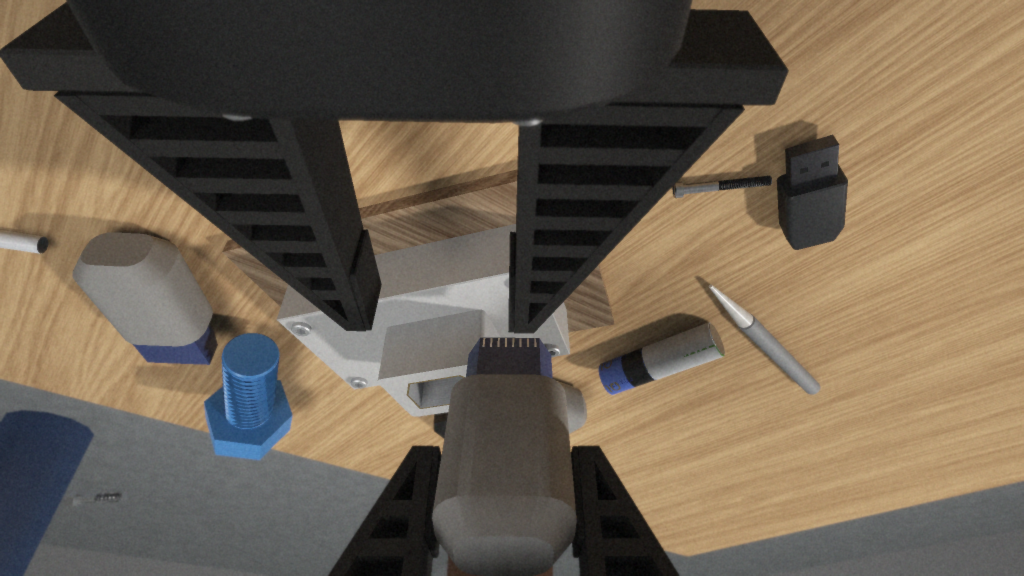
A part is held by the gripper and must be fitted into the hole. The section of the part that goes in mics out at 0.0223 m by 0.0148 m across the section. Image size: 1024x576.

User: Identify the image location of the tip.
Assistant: (509, 358)

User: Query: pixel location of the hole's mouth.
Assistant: (444, 392)

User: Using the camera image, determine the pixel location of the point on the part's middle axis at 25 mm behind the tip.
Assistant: (507, 430)

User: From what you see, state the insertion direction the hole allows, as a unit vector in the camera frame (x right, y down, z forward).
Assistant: [-0.01, -0.77, 0.63]

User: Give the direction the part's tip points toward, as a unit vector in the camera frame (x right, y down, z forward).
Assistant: [0.01, -0.56, 0.83]

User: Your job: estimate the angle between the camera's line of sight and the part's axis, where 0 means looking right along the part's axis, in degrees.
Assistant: 42

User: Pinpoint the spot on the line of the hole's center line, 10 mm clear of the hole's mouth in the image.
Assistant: (442, 422)

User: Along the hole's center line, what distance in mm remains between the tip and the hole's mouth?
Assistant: 2.3 mm

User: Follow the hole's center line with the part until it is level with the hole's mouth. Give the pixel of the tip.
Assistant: (509, 350)

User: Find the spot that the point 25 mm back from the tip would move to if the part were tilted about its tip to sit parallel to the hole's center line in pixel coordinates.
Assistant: (510, 446)

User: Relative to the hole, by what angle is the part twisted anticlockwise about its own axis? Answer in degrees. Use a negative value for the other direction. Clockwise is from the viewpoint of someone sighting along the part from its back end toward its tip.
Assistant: -17

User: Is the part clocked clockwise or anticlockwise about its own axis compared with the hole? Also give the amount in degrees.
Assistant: 17° clockwise

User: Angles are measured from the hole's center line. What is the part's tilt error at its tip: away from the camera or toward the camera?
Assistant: The tip is off by 16° away from the camera.

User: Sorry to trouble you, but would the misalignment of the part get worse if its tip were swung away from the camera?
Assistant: Yes

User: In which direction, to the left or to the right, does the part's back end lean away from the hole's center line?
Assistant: Left

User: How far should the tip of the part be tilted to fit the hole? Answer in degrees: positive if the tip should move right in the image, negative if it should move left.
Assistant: -2°

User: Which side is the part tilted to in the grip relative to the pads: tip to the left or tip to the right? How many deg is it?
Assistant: 1° right

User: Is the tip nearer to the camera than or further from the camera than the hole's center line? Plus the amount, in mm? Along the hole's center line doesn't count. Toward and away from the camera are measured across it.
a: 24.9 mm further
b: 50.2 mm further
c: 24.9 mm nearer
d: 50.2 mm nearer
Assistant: c

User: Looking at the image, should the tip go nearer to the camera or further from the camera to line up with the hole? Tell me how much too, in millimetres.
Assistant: 24.9 mm further
